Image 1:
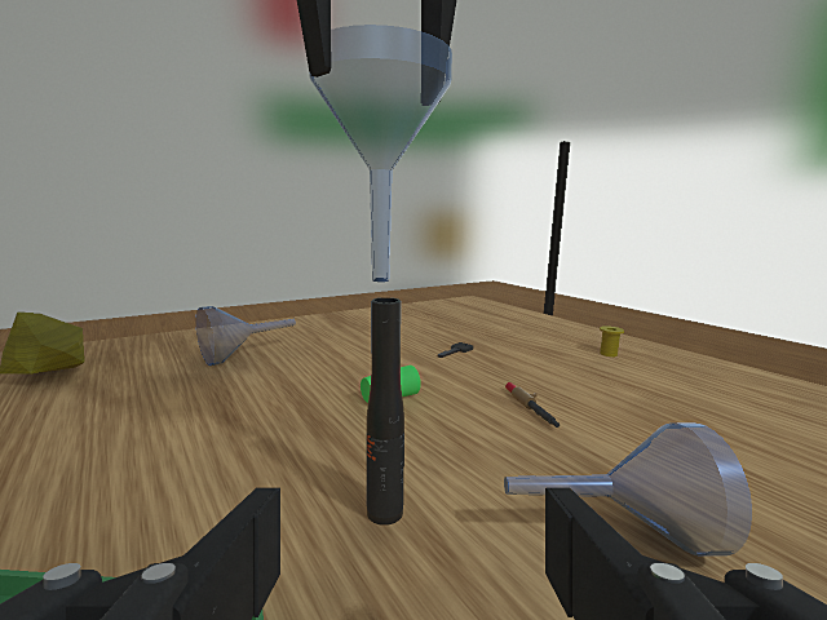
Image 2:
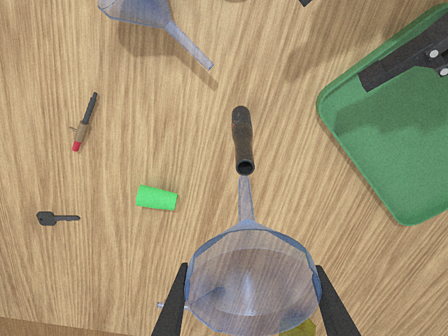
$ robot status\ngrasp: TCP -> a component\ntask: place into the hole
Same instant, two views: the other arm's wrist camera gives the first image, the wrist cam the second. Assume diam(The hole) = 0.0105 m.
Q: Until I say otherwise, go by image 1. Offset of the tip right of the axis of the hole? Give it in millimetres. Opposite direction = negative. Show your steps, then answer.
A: Tip at (380, 280), hole at (386, 300)
Gap along the axis ≈ 8.0 mm
Pushed straight in, it lands at (380, 298)
Its miss has a component of 5.5 px left
Scale that way ≈ 2.24 px/mm
Offset = 5.5 / 2.24 = 2.5 mm
Final answer: -2.5

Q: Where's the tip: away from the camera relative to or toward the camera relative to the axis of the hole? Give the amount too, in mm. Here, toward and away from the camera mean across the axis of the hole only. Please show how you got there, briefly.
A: Image 1: tip at (380, 280), hole at (386, 300)
Image 2: tip at (243, 179), hole at (245, 167)
Let g be the gap along the axis, d the offset away from image 1's camera, and s the offset to the right in image 1
s ≈ -2.4 mm
In image 1 it looks 8.7 mm out along the axis: 0.98 g + 0.2 d = 8.7
In image 2 it looks -1.5 mm across the axis (right is positive): -0.74 d - 0.67 s = -1.5
Solving: g = 8.0 mm, d = 4.2 mm
Final answer: Away, 4.2 mm

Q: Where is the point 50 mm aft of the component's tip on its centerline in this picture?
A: (380, 162)

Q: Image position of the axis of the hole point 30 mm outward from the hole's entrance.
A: (386, 231)

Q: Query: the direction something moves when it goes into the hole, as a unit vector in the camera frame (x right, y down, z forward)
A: [-0.02, 0.97, 0.24]

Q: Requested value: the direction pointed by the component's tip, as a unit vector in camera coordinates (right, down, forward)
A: [-0.02, 0.97, 0.24]

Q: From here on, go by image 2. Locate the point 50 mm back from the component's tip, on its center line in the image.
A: (247, 230)

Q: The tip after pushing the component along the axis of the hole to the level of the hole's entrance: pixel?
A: (243, 173)
